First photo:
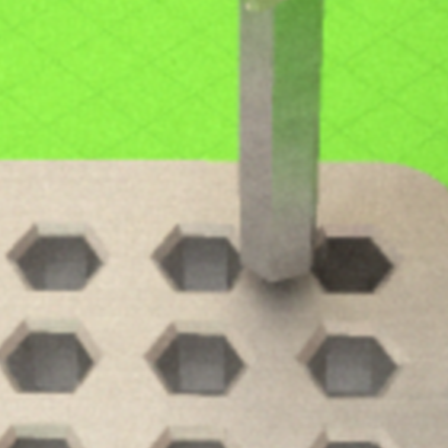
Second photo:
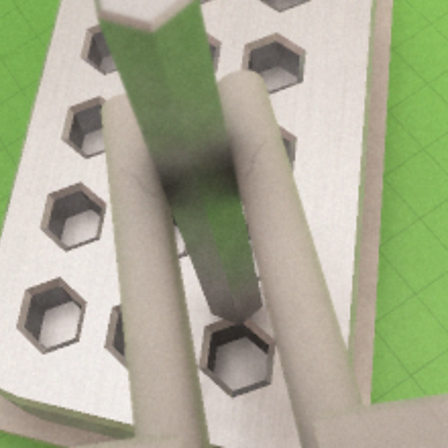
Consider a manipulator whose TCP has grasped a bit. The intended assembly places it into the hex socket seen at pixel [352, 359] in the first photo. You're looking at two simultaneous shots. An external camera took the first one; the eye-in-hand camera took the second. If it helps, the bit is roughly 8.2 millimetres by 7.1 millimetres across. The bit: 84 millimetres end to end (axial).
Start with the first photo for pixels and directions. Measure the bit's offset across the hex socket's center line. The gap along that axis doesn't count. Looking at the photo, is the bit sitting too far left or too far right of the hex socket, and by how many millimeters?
Too far left, 7.7 mm

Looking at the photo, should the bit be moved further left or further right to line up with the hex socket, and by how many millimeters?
Further right, 7.7 mm

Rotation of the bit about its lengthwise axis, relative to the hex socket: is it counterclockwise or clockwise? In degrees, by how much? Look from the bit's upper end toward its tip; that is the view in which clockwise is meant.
20 degrees counterclockwise

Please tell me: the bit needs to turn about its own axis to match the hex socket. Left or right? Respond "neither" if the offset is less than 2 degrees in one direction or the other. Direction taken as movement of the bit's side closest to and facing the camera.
Left

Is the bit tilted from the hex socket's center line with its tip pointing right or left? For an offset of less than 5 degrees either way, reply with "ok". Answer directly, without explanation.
ok

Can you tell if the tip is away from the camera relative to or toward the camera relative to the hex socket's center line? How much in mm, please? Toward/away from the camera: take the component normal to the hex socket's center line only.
11.9 mm away
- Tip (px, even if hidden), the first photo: [278, 256]
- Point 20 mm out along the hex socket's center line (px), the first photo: [360, 216]
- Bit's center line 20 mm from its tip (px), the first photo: [280, 111]
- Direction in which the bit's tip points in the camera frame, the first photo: [0.04, 0.66, 0.75]
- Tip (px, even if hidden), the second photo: [234, 295]
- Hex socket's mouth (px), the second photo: [141, 334]
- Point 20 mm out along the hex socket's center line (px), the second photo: [116, 297]
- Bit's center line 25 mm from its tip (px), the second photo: [218, 240]
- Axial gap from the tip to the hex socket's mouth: 1.5 mm
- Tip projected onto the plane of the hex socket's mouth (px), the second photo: [234, 298]
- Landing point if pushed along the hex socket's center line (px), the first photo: [277, 266]

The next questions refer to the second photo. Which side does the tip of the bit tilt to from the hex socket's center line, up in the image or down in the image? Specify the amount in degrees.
0 degrees
